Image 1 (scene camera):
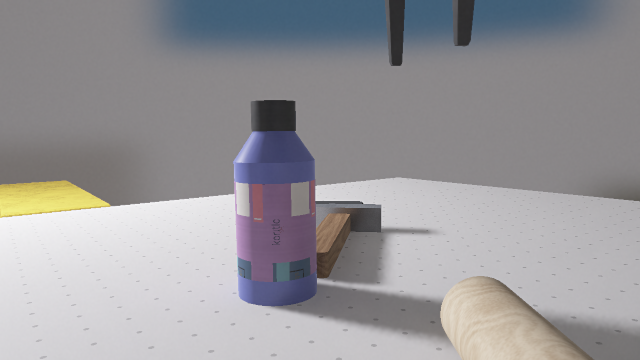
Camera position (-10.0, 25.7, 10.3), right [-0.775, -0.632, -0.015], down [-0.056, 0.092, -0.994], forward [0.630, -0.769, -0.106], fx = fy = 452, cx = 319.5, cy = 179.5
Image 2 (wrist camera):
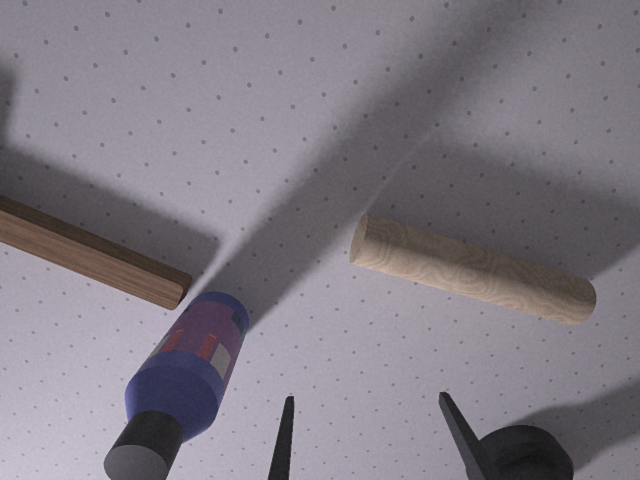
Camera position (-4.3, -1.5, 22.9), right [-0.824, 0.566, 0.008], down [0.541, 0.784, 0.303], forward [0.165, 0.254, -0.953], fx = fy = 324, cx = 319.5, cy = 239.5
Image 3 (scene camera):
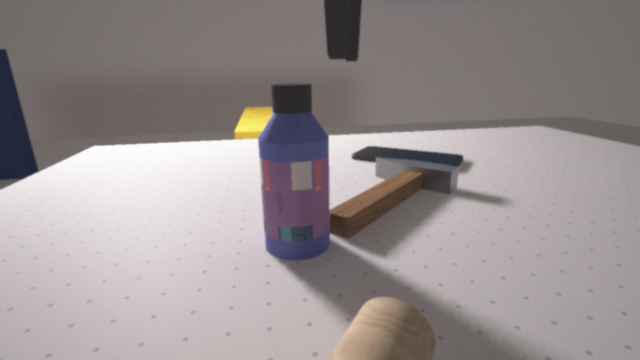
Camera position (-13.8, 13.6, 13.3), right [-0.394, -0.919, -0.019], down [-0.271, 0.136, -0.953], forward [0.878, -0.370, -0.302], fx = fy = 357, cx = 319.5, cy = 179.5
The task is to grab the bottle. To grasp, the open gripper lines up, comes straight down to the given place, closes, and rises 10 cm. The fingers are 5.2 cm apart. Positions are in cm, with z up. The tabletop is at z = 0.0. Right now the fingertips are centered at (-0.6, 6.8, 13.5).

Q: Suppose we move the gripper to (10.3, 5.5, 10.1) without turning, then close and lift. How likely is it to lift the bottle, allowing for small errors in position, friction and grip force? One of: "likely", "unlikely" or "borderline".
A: likely

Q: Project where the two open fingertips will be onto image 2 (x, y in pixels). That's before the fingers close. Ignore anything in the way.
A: (107, 430) and (210, 427)

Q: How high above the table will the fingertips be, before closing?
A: 10.1 cm

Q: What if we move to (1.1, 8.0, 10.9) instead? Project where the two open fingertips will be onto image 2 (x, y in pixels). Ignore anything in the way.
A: (281, 390) and (396, 387)

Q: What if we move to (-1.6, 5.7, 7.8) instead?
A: (303, 290) and (404, 288)

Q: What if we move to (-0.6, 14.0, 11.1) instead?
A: (383, 459) and (490, 456)
